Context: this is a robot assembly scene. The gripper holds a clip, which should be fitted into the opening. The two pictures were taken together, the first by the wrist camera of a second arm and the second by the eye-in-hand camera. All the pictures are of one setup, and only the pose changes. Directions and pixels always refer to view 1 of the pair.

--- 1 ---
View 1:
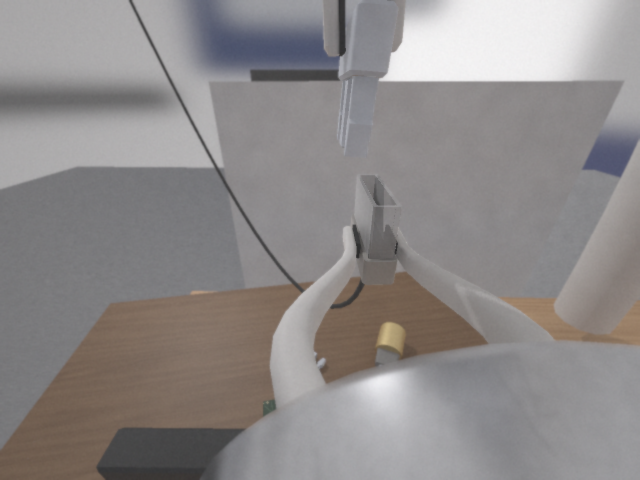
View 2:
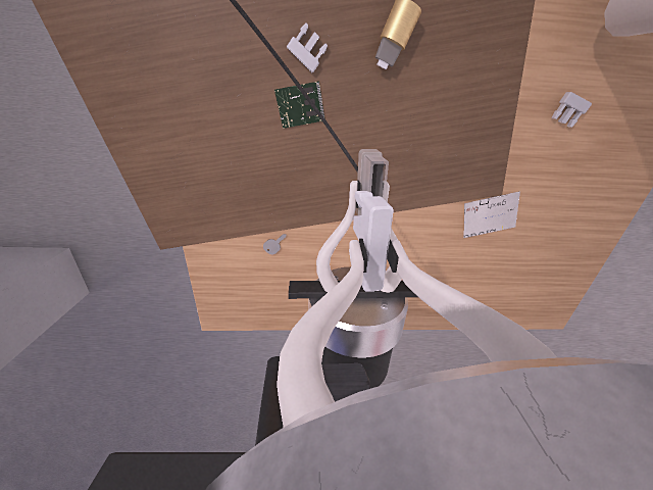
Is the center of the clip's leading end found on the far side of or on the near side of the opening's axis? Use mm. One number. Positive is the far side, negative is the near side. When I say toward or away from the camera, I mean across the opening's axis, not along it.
-9.9
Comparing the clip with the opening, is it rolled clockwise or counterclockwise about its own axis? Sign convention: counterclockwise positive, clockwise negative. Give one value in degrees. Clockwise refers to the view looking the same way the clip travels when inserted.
-0.2
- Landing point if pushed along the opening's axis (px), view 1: [347, 194]
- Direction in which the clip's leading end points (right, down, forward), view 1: [-0.07, 0.87, 0.49]
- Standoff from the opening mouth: 17.5 mm

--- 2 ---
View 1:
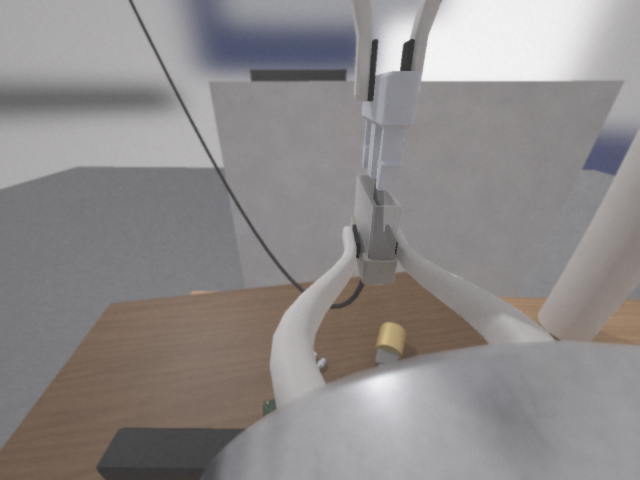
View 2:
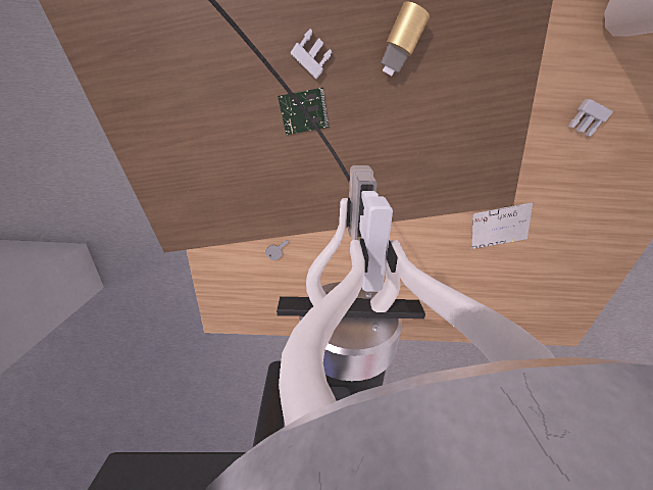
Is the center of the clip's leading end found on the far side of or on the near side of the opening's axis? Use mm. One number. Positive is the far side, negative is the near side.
0.0
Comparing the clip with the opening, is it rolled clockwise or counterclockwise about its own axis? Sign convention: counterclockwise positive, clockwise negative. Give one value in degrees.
0.0
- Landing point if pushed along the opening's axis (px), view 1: [375, 187]
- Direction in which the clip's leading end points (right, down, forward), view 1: [0.00, 0.87, 0.49]
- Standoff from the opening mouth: 4.6 mm

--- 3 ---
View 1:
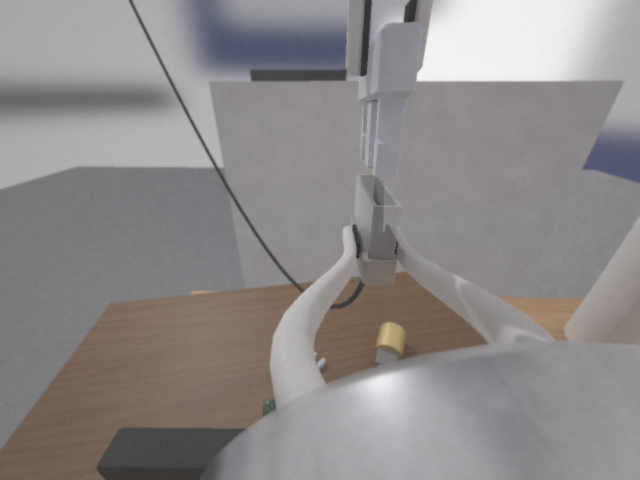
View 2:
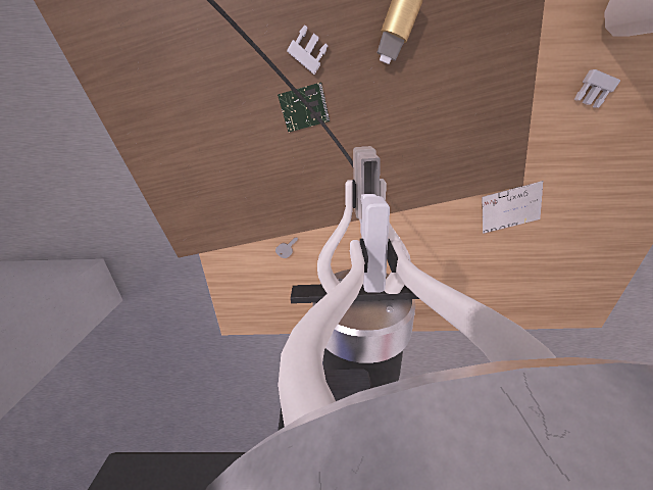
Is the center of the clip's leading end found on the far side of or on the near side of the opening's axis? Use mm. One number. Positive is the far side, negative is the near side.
-12.8
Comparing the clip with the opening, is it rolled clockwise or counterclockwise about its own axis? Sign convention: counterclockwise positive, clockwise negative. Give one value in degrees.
-1.8
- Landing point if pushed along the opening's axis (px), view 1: [372, 198]
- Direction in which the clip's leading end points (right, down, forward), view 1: [0.02, 0.90, 0.43]
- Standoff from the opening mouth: 11.8 mm

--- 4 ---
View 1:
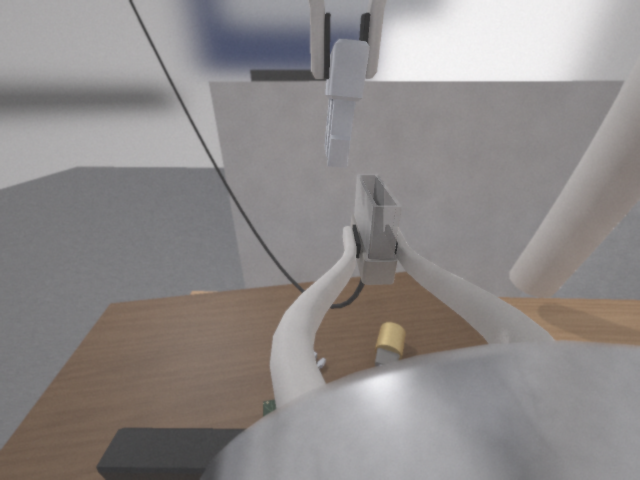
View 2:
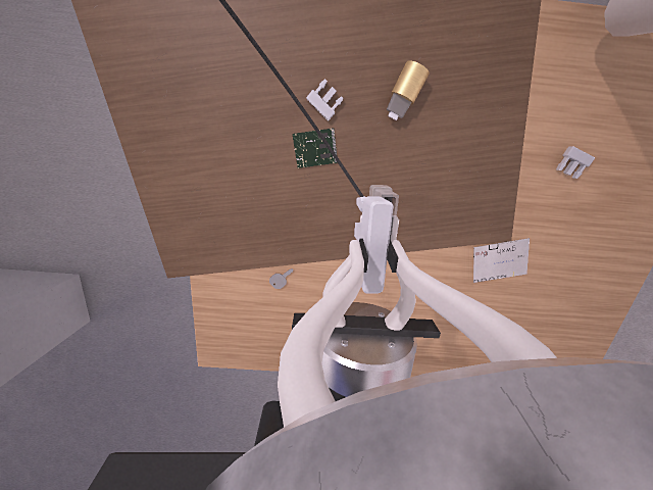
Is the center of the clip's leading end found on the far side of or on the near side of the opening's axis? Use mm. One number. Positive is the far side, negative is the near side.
0.5
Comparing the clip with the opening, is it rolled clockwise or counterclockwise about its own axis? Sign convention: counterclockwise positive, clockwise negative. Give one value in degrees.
0.1
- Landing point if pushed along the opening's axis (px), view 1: [333, 185]
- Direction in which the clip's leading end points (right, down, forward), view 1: [-0.09, 0.87, 0.48]
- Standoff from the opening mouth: 11.8 mm
